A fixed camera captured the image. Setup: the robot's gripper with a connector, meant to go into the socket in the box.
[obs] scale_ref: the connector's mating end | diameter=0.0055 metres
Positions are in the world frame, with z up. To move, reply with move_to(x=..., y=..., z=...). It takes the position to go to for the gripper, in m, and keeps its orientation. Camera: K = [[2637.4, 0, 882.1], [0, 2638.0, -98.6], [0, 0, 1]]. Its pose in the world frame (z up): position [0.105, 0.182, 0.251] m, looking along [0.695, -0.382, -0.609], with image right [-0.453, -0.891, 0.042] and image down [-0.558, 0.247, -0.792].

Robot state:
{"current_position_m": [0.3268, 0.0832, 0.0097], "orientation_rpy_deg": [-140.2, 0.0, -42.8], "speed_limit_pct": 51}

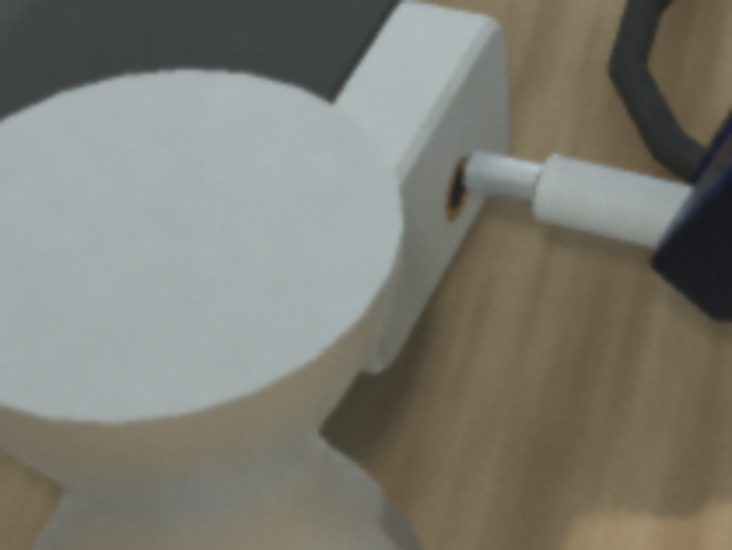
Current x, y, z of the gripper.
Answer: [0.3268, 0.0832, 0.0097]

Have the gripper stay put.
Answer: move_to(x=0.3268, y=0.0832, z=0.0097)
